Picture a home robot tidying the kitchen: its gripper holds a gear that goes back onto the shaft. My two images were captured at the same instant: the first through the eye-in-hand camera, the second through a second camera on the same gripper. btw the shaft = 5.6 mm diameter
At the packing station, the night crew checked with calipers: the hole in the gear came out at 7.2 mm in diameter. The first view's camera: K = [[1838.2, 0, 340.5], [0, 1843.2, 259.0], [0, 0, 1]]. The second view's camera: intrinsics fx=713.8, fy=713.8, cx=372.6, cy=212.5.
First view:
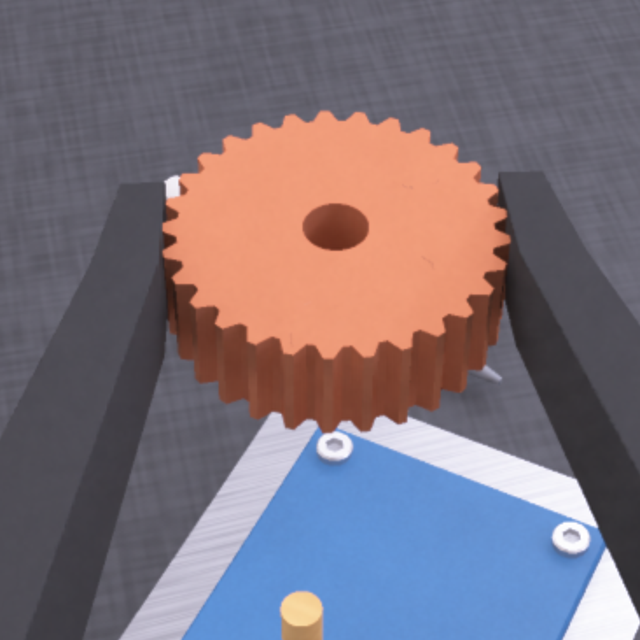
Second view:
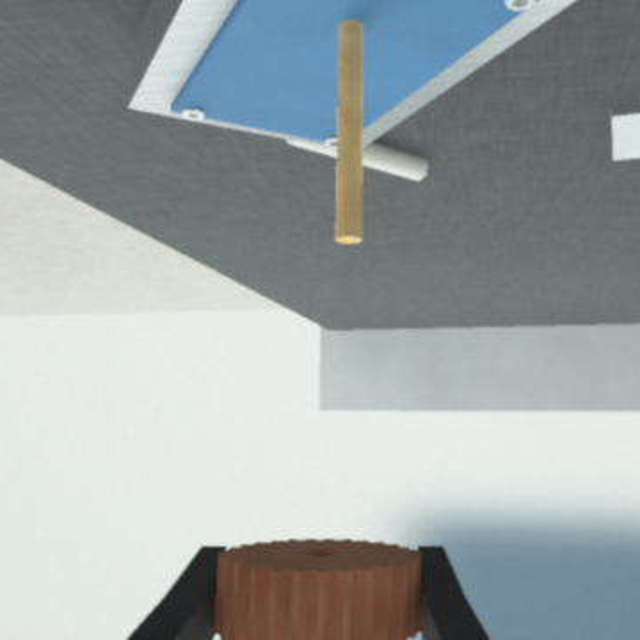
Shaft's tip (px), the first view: (301, 608)
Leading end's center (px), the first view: (334, 302)
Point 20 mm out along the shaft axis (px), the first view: (299, 519)
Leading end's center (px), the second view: (320, 552)
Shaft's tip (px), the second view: (348, 240)
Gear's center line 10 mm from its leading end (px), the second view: (319, 613)
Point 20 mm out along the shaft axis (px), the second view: (347, 336)
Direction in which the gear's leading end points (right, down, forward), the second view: [0.01, -0.96, 0.29]
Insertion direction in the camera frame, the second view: [0.00, -0.96, 0.28]
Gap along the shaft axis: 60.1 mm
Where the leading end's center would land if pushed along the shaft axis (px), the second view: (326, 239)
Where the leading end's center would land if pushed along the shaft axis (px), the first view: (335, 608)
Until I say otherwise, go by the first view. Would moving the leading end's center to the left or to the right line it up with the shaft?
Left
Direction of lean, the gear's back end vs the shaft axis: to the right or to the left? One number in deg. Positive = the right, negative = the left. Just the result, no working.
0.6
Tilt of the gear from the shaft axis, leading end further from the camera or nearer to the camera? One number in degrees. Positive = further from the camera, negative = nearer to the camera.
0.5
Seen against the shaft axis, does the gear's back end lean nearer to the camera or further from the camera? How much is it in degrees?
Nearer, 0.5 deg
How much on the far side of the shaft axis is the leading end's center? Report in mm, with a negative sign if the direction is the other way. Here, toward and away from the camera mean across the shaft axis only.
-0.1
